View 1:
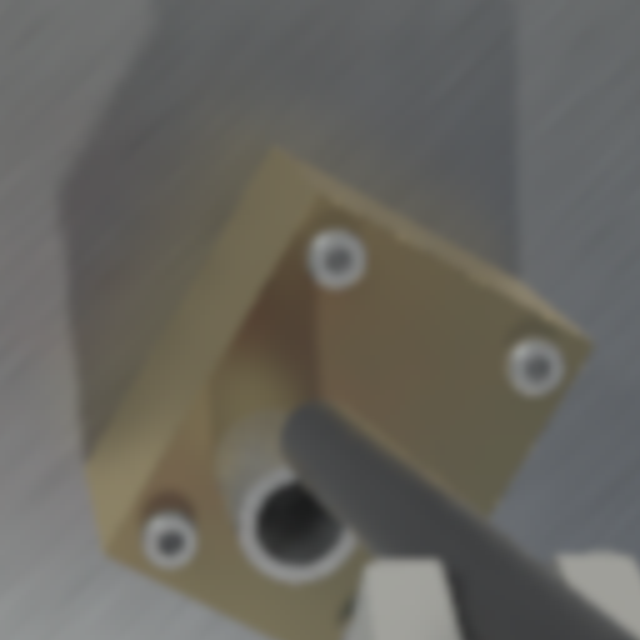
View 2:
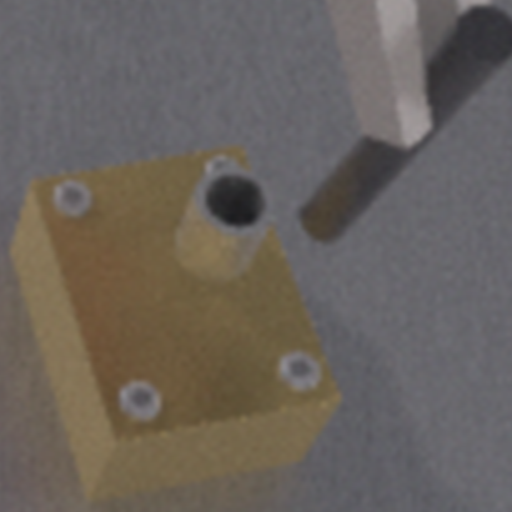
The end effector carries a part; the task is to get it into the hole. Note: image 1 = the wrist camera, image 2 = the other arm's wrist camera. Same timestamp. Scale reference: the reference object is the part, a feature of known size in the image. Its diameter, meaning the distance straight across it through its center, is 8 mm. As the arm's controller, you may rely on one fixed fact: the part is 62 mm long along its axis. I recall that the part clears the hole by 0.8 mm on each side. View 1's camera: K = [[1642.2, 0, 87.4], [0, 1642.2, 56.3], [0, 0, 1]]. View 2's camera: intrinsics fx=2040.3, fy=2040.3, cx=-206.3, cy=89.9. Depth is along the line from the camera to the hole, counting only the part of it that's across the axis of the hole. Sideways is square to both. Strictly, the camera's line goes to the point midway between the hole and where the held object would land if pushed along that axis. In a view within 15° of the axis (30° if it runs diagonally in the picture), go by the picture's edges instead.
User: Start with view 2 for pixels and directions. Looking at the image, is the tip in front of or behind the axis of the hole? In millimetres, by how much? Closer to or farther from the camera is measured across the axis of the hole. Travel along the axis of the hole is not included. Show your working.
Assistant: View 2: tip at [325, 218], hole at [235, 200]
View 1: tip at [320, 441], hole at [299, 523]
Let g be the gap along the axis, d the offset away from view 2's camera, and s the offset to the right in view 2
s ≈ 13.2 mm
In view 2 it looks 3.2 mm out along the axis: 0.55 g + 0.83 d - 0.03 s = 3.2
In view 1 it looks 5.2 mm across the axis (right is positive): -0.99 d + 0.13 s = 5.2
Solving: g = 11.8 mm, d = -3.5 mm
Answer: in front, 3.5 mm

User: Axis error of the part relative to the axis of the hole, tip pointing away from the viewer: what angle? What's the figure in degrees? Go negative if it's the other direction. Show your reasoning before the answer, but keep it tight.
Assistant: If it were straight, the part would be seen about 34° from end-on
It's seen about 29° from end-on
Its rear end leans 34 - 29 = 5° toward the viewer, so its tip points away from the viewer
Answer: 5

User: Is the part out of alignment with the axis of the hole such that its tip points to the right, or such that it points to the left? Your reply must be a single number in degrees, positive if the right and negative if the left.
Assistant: -6

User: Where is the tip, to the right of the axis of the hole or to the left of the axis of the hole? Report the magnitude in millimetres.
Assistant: right, 13.2 mm
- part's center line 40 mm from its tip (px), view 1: [479, 584]
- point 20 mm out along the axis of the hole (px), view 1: [346, 617]
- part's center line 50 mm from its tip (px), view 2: [452, 74]
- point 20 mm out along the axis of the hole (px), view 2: [266, 134]
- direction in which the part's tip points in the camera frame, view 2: [-0.09, 0.43, 0.90]
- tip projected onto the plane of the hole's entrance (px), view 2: [304, 255]
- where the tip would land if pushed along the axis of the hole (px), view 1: [294, 397]

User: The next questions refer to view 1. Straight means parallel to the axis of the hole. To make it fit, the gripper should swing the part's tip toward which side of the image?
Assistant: Right

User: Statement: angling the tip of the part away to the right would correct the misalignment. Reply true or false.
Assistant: true
